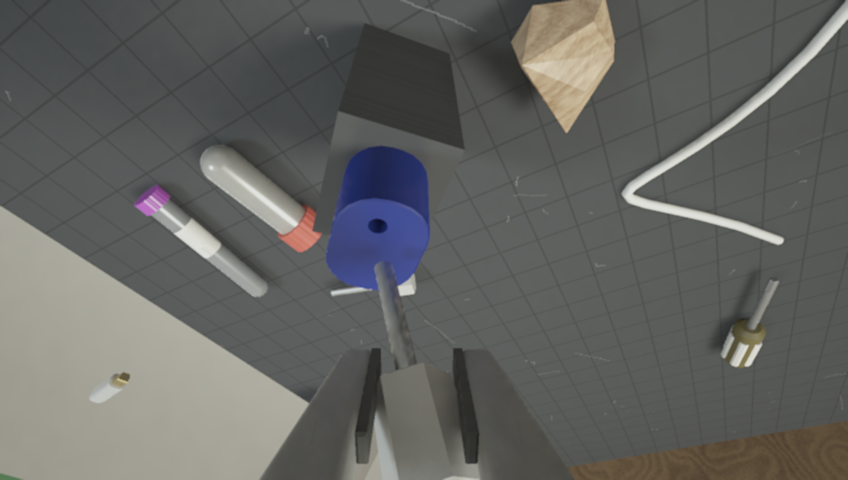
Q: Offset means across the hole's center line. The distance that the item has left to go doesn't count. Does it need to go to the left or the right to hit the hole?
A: left

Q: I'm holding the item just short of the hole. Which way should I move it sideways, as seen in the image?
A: Left.

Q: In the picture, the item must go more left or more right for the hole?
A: More left

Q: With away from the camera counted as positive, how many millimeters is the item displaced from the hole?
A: 8.1 mm

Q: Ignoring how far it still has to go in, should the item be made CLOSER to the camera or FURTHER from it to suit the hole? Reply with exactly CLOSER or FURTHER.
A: CLOSER

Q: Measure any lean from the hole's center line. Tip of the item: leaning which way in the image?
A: Left
